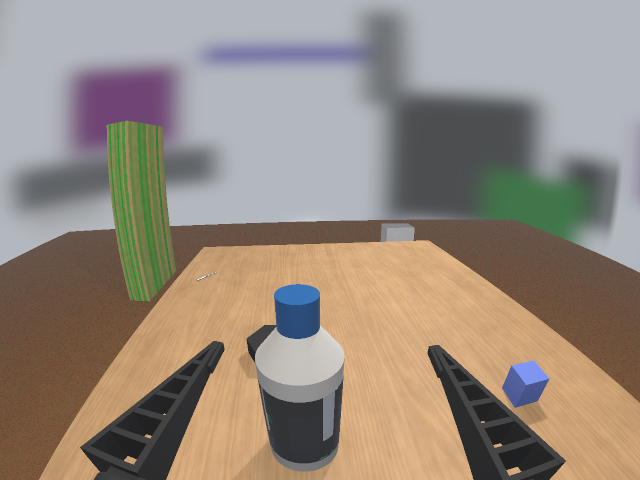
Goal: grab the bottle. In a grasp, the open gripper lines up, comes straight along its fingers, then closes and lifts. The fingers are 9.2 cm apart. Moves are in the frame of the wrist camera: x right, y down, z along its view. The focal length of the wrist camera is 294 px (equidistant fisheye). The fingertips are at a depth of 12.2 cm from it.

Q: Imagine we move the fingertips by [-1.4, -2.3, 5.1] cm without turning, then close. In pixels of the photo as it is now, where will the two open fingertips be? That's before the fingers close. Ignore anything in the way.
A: [226, 280] and [378, 283]

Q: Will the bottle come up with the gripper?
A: No

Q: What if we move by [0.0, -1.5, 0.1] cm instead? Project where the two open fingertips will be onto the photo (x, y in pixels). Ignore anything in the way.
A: [222, 314] and [429, 317]

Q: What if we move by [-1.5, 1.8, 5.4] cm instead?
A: [229, 341] and [373, 346]

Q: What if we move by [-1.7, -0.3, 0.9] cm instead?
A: [196, 331] and [386, 339]

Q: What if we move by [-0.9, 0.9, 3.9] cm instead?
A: [230, 336] and [387, 341]

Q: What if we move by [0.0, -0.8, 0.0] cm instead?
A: [223, 329] and [429, 333]

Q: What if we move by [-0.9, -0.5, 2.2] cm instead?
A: [221, 321] and [398, 326]
